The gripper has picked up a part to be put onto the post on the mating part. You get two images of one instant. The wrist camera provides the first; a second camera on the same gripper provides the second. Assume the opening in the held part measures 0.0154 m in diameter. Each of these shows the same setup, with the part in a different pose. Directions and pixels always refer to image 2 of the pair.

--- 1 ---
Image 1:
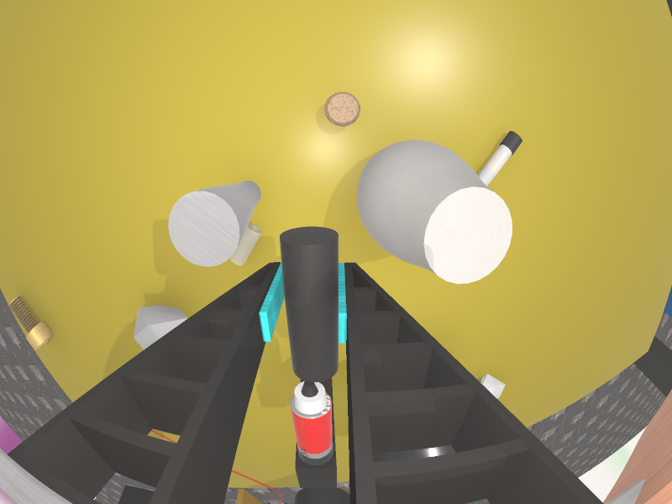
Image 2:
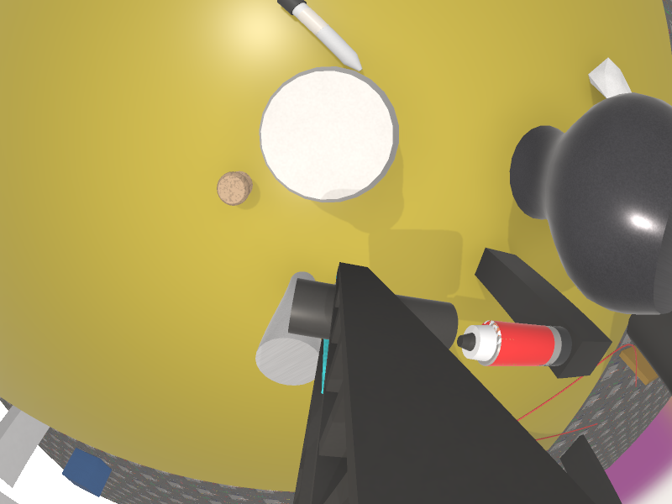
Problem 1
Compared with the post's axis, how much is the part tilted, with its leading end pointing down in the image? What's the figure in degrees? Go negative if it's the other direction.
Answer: 0
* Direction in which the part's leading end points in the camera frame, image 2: [0.98, 0.18, 0.09]

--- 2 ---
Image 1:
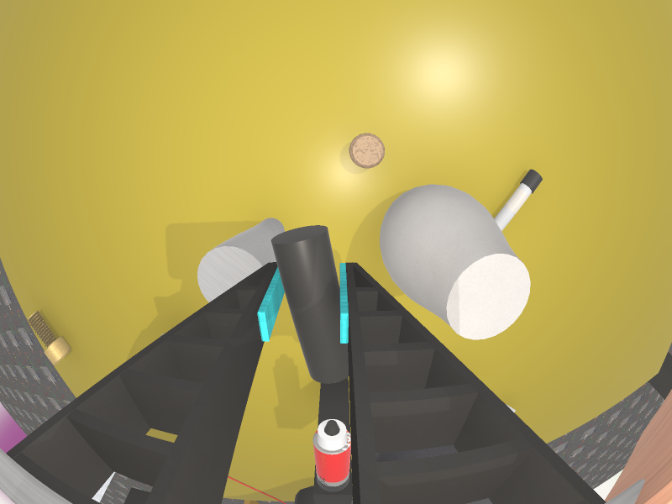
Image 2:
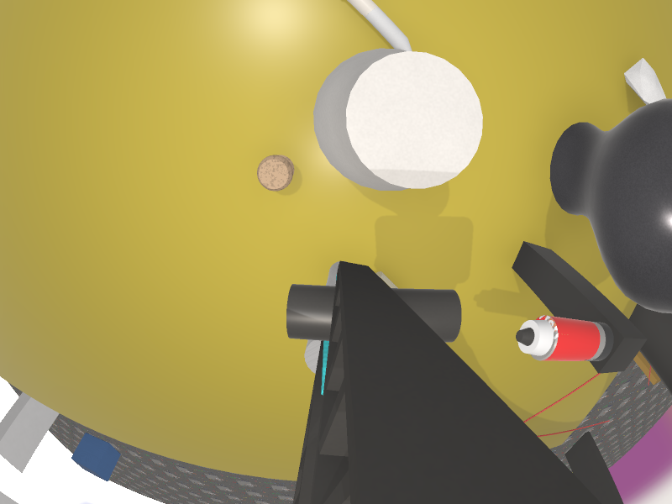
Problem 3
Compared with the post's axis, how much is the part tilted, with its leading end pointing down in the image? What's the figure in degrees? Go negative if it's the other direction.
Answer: -8
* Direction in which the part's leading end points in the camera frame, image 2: [1.00, 0.04, -0.03]

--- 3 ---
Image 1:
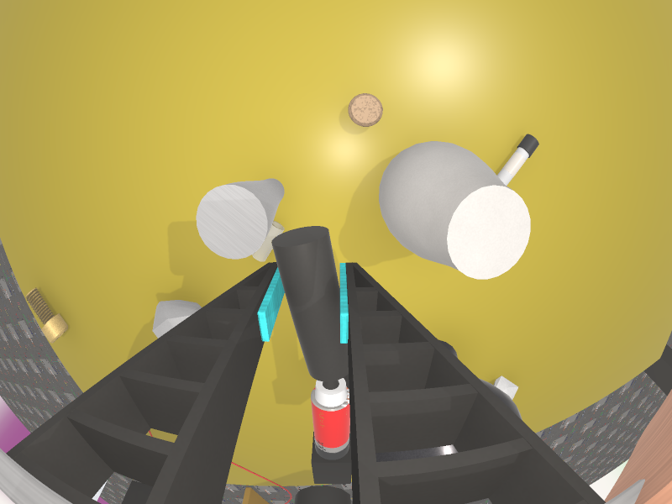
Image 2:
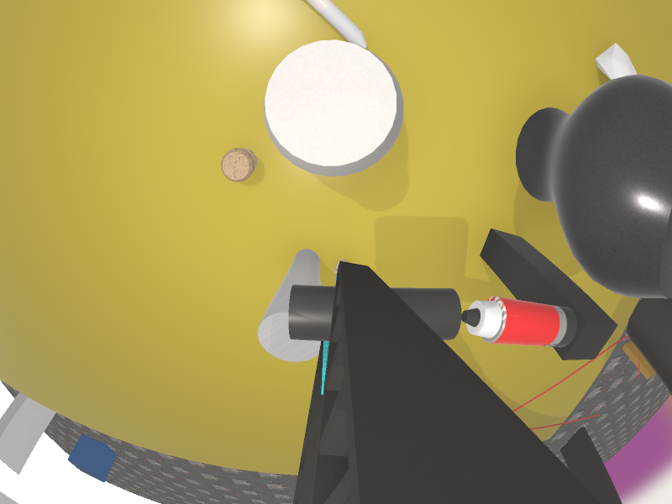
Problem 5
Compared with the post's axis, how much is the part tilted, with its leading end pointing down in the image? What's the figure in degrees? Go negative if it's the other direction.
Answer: -8
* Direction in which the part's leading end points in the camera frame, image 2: [1.00, 0.03, 0.02]

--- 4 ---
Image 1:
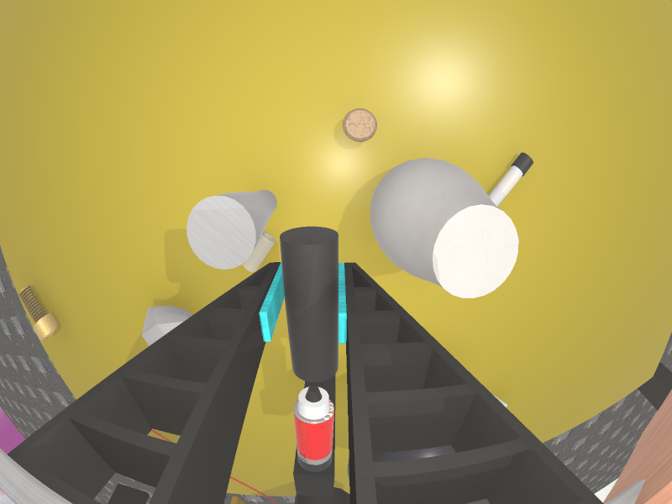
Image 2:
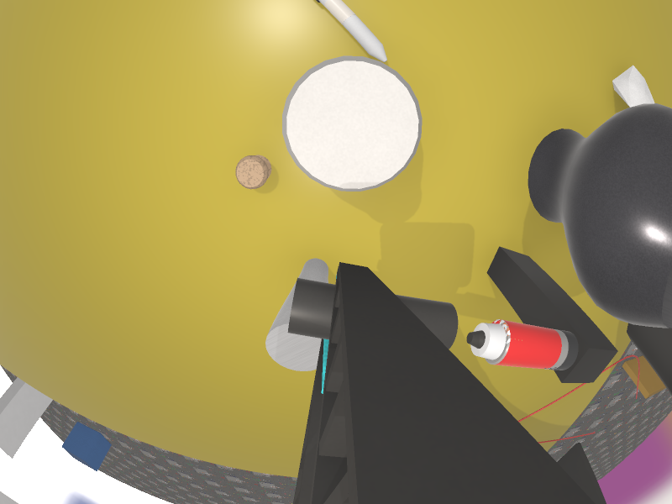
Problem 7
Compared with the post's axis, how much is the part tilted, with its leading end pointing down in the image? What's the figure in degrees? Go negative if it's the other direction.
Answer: -3
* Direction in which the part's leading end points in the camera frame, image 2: [0.98, 0.18, 0.09]

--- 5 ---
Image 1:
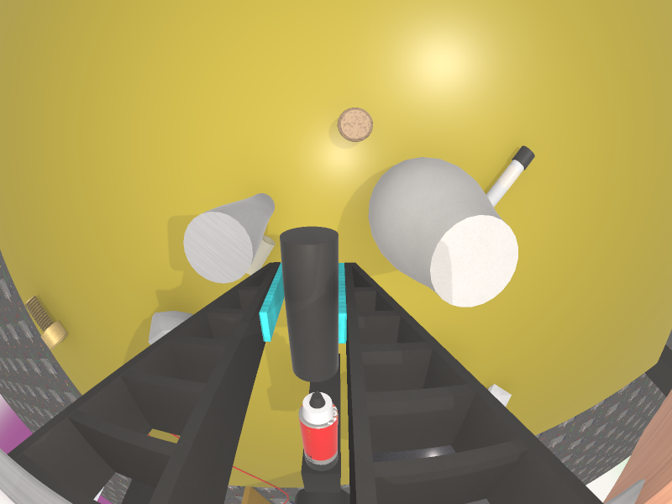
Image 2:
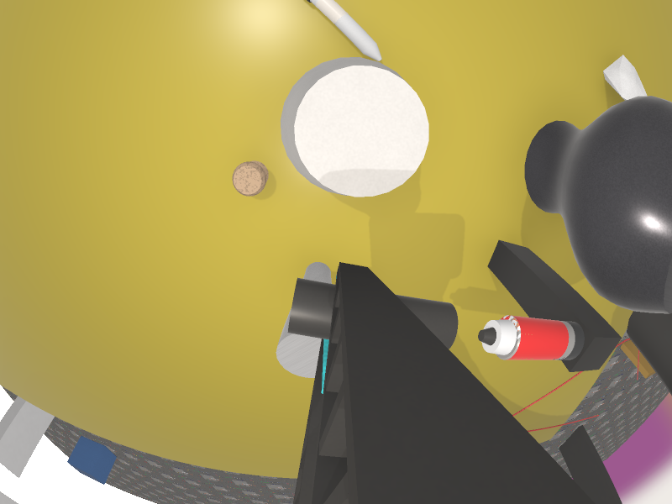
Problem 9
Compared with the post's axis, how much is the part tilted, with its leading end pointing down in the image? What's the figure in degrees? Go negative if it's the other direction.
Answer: 0
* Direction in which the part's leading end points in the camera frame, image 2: [0.98, 0.18, 0.09]

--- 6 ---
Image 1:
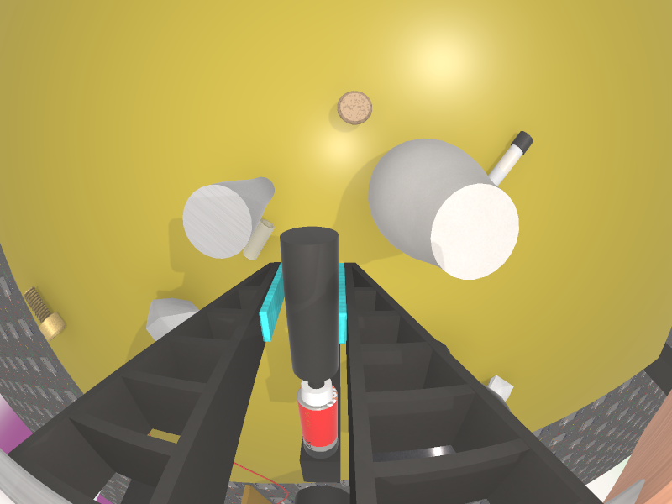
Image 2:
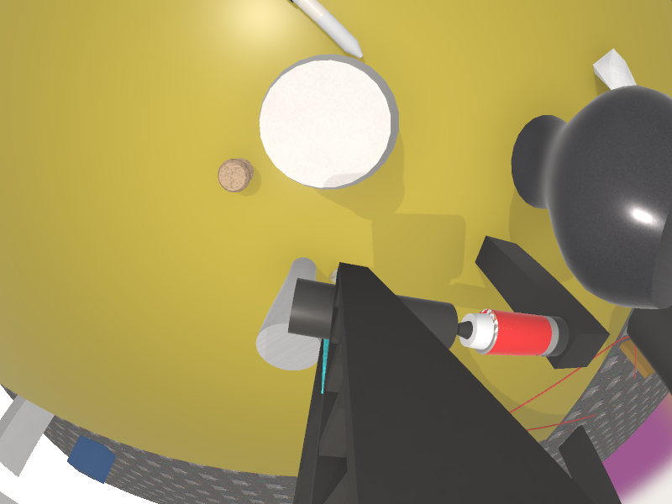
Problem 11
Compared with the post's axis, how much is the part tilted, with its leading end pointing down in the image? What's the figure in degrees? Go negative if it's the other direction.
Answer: 0
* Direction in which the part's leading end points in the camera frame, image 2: [0.98, 0.18, 0.09]
